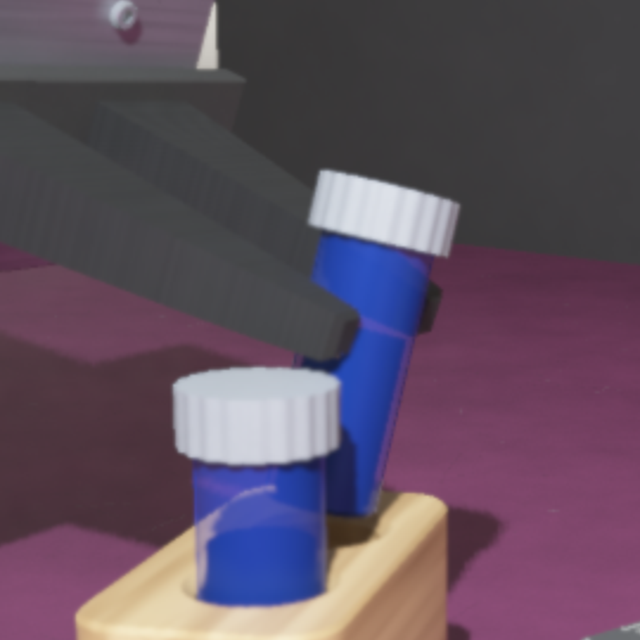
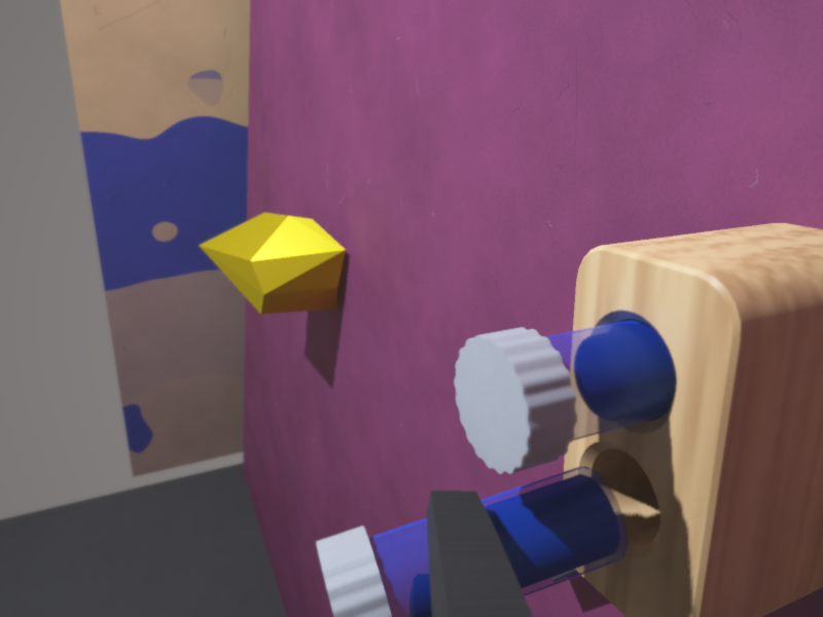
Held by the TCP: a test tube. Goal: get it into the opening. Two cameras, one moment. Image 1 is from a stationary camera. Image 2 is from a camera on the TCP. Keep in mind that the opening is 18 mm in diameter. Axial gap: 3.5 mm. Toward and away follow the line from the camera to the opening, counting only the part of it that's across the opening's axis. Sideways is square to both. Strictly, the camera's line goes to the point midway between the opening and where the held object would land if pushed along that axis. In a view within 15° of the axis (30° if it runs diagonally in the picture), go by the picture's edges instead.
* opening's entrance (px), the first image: (321, 528)
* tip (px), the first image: (319, 505)
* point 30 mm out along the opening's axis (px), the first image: (319, 339)
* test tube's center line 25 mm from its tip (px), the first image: (354, 349)
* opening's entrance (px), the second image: (616, 499)
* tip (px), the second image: (603, 510)
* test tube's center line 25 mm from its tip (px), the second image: (476, 556)
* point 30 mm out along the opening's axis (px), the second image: (476, 545)
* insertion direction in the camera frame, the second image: [0.90, -0.14, 0.41]
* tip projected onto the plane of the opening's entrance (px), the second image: (618, 505)
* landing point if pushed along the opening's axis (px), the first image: (319, 526)
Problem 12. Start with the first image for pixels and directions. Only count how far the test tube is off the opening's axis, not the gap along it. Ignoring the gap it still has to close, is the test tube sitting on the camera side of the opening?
No
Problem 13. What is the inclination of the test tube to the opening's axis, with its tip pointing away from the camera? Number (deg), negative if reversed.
-7
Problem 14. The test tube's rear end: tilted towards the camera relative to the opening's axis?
no
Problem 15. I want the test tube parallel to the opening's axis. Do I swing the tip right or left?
right
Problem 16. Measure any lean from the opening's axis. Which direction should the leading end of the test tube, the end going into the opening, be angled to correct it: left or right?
right
